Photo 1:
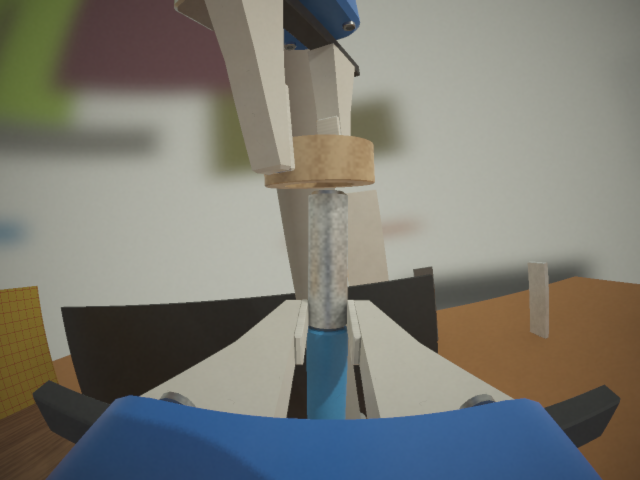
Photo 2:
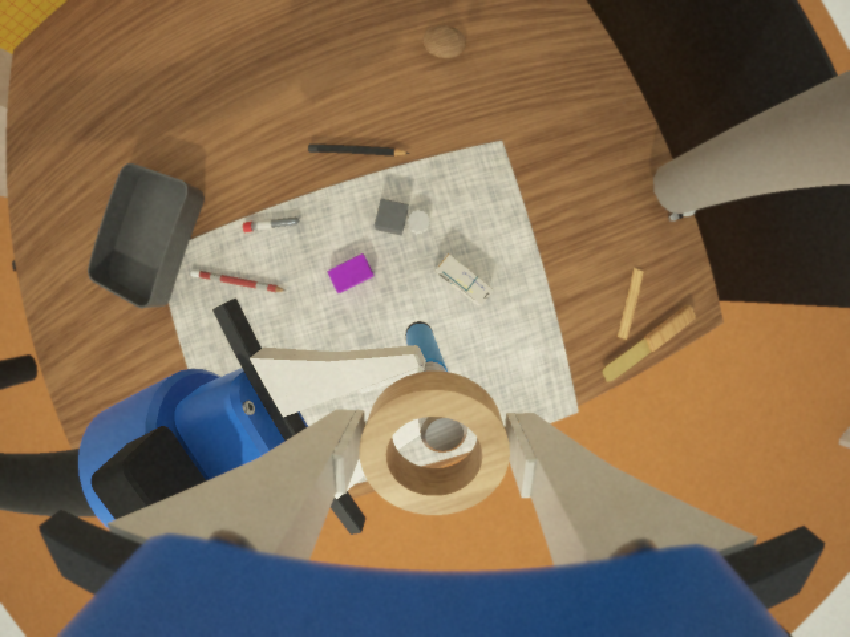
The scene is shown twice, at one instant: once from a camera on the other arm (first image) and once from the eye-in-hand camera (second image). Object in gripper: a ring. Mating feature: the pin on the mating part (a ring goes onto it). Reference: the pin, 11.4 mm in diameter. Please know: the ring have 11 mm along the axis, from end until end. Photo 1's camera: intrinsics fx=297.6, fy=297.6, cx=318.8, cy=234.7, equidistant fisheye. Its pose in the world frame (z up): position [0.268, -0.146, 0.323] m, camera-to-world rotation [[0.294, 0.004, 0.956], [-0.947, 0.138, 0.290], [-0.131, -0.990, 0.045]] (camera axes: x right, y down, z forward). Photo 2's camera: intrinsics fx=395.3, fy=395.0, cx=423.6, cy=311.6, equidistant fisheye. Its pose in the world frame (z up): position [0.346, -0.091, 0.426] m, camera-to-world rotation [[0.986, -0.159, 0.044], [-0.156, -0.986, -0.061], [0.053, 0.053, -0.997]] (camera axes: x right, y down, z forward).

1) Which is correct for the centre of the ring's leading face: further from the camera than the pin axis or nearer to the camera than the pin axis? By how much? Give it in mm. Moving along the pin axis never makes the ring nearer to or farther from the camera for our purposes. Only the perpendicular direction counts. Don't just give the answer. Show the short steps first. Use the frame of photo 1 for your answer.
Photo 1: leading end at (319, 185), pin at (328, 192)
Photo 2: leading end at (434, 433), pin at (444, 434)
Let g be the gap along the axis, d the offset away from photo 1's camera, and s the offset to the right in photo 1
s ≈ -2.4 mm
In photo 1 it looks 2.0 mm out along the axis: 0.99 g - 0.15 d = 2.0
In photo 2 it looks -2.1 mm across the axis (right is positive): 0.98 d + 0.19 s = -2.1
Solving: g = 1.8 mm, d = -1.7 mm
Answer: Nearer, 1.7 mm
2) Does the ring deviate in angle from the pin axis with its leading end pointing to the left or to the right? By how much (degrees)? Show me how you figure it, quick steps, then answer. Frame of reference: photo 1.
Leading end at (319, 185)
10 mm back along its center line: (318, 150)
If it were straight, that would be at (319, 151)
The difference has a component of 1.3 px to the left
At about 3.48 px/mm, that's 1.3 / 3.48 = 0.4 mm
Its rear end leans asin(0.4 / 10) = 2° that way, so its leading end points to the right
Answer: Right, 2°
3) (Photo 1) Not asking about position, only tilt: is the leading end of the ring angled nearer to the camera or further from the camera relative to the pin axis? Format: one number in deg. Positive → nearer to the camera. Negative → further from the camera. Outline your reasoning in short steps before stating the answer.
Leading end at (319, 185)
10 mm back along its center line: (318, 150)
If it were straight, that would be at (319, 151)
The difference has a component of 1.0 px nearer to the camera
At about 0.97 px/mm, that's 1.0 / 0.97 = 1.0 mm
Its rear end leans asin(1.0 / 10) = 6° that way, so its leading end points further from the camera
Answer: -6
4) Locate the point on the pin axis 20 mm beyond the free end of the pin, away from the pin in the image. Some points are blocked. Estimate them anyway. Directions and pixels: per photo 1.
(328, 127)
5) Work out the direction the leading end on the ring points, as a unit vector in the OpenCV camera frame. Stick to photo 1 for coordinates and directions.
[0.03, 0.99, 0.10]
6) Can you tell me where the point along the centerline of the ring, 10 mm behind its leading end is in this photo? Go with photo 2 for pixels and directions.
(434, 456)
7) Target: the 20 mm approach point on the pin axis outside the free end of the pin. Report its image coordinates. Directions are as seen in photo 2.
(457, 483)
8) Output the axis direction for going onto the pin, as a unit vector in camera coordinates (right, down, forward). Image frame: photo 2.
[-0.07, -0.19, 0.98]
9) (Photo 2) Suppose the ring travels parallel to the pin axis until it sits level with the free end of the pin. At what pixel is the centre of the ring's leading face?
(434, 429)
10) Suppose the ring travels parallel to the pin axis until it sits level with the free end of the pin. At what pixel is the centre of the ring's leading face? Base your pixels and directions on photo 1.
(319, 191)
